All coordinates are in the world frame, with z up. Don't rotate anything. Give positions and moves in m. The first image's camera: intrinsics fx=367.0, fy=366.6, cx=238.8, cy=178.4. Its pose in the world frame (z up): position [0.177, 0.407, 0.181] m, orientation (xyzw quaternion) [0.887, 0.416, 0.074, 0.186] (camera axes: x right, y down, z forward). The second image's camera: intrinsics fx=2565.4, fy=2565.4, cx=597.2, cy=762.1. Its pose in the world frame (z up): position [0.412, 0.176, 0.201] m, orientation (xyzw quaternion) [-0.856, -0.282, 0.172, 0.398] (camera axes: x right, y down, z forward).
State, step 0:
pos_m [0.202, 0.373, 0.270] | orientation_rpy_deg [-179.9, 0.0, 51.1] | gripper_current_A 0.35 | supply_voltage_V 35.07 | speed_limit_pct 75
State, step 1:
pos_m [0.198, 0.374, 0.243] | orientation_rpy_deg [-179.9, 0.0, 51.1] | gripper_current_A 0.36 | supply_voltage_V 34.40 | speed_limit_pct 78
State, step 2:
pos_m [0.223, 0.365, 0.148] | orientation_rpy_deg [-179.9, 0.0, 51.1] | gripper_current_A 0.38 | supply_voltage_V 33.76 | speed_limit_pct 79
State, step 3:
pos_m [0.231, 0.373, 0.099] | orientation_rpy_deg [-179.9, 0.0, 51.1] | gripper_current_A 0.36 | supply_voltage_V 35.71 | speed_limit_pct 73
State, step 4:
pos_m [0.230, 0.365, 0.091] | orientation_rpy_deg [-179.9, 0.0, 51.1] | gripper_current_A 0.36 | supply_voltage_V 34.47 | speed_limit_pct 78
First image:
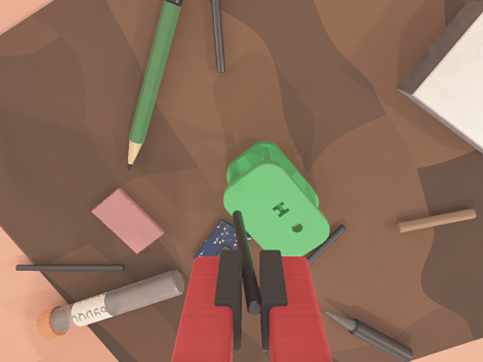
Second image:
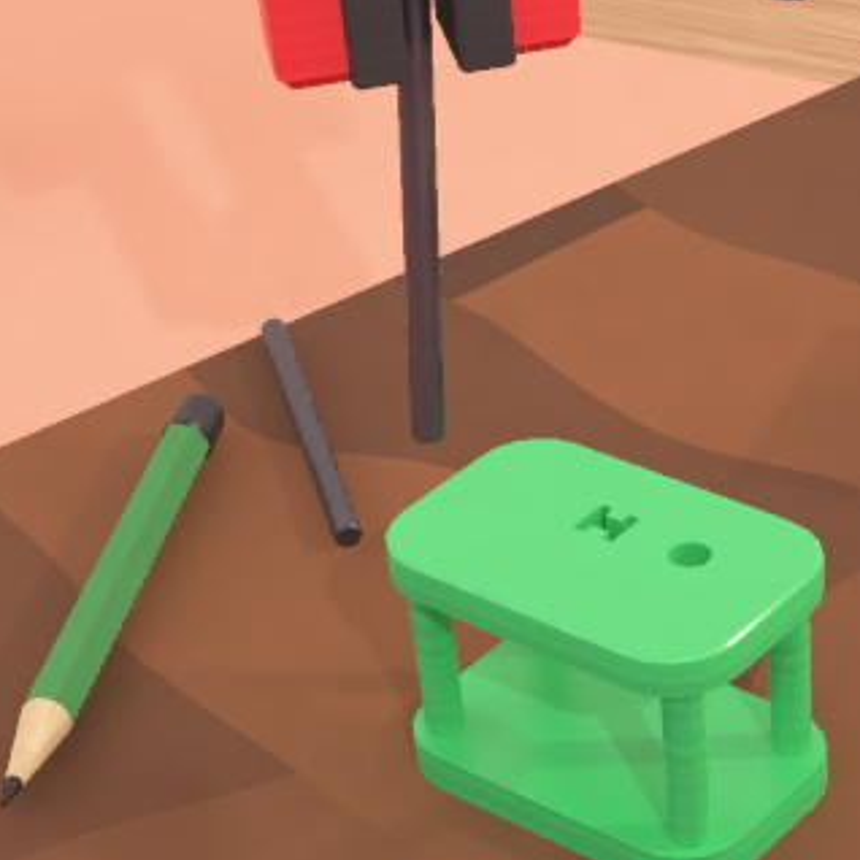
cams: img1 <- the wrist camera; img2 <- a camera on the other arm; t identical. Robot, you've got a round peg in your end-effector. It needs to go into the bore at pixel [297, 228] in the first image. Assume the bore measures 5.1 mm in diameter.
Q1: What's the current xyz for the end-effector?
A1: [0.230, 0.365, 0.091]

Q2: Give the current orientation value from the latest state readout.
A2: [-179.9, 0.0, 51.1]

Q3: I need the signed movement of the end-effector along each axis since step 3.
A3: [-0.001, -0.008, -0.008]
